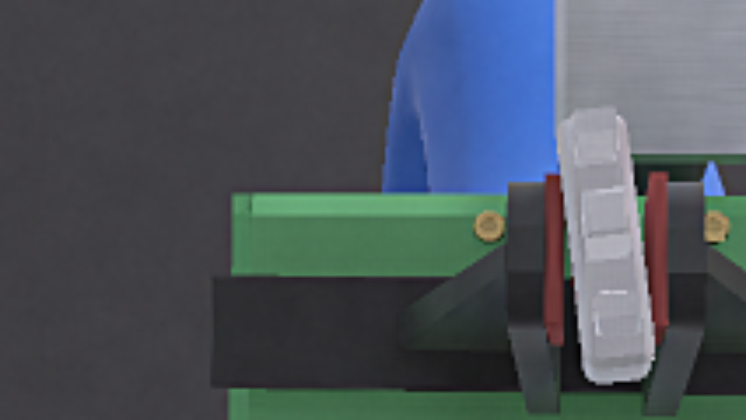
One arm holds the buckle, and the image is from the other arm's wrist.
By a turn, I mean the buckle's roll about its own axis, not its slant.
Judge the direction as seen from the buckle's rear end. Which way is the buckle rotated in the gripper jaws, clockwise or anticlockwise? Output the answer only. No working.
Clockwise
